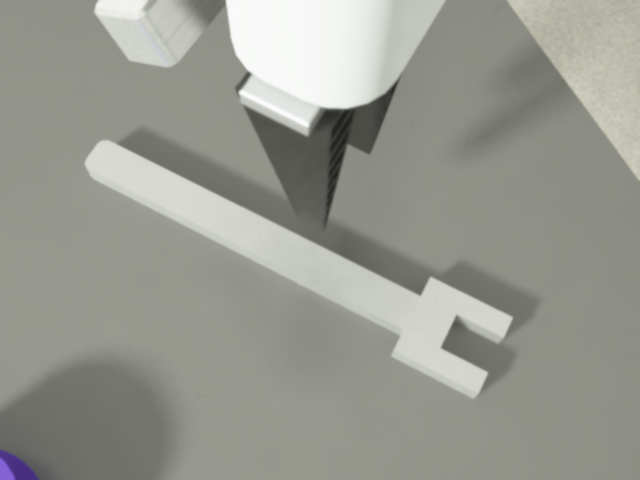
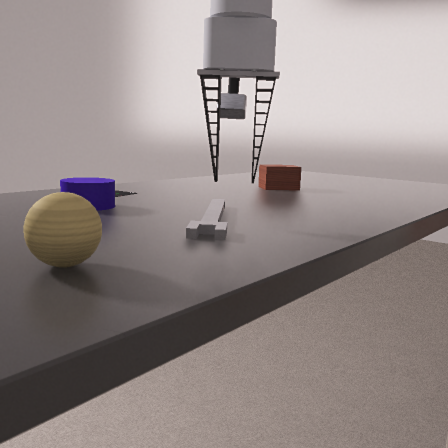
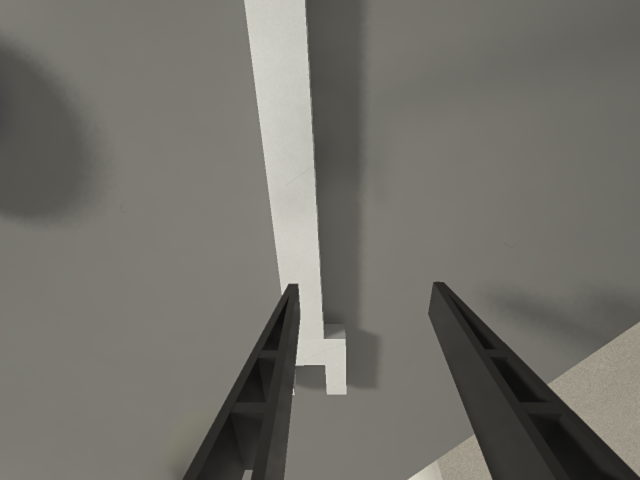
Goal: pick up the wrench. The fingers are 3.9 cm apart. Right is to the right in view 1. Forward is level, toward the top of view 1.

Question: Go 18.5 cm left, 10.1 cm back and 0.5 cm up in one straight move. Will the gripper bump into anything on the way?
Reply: No
